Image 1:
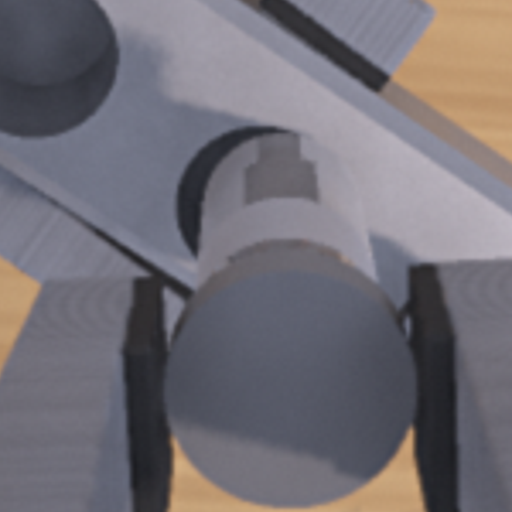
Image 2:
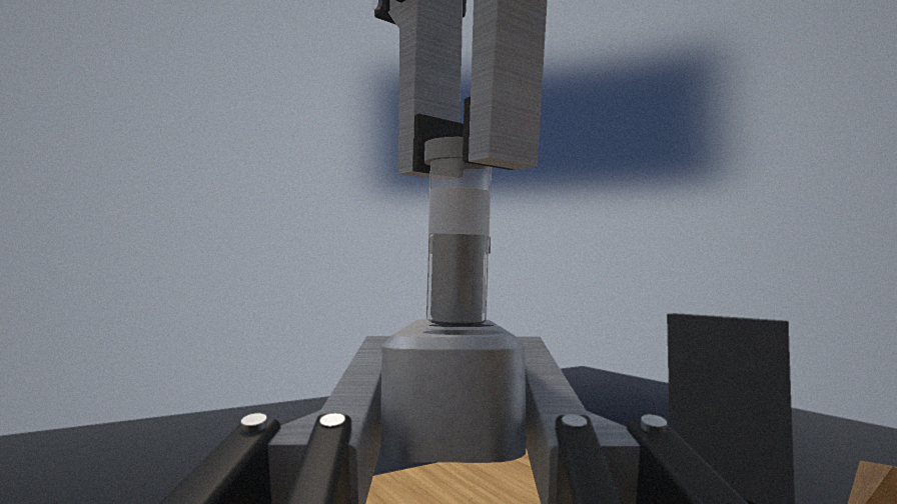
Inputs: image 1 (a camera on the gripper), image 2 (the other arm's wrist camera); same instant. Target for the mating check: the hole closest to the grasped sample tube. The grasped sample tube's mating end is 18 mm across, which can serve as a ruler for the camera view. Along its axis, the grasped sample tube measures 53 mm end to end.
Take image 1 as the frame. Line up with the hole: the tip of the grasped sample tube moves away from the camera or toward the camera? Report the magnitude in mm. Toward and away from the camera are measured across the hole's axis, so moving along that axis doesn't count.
Toward, 0.8 mm
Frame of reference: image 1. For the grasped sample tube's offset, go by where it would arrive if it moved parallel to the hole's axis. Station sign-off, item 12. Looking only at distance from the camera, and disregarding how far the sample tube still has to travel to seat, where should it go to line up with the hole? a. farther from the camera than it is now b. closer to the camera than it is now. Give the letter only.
b
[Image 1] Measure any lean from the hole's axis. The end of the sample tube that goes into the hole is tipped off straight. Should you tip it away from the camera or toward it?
toward
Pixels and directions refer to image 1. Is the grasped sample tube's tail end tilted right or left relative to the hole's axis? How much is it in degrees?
Left, 5°
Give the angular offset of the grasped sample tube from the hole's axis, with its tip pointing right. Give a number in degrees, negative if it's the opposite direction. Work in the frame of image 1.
5
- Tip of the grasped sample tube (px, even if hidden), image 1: (282, 207)
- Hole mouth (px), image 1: (257, 204)
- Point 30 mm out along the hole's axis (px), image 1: (285, 303)
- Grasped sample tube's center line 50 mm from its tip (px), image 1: (290, 379)
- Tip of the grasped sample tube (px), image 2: (456, 321)
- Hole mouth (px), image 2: (461, 325)
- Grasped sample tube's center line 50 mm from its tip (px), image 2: (461, 153)
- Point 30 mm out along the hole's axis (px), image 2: (461, 223)
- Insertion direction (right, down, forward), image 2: [0.00, 1.00, -0.09]
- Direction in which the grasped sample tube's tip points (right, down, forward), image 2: [-0.03, 1.00, 0.00]
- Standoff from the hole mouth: 0.9 mm
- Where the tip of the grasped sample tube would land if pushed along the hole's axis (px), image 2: (456, 324)
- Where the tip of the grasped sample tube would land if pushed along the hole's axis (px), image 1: (281, 204)
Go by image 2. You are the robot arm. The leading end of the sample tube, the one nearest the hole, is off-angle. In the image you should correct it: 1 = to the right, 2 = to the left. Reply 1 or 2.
1
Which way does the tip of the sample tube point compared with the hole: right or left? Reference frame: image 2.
Left
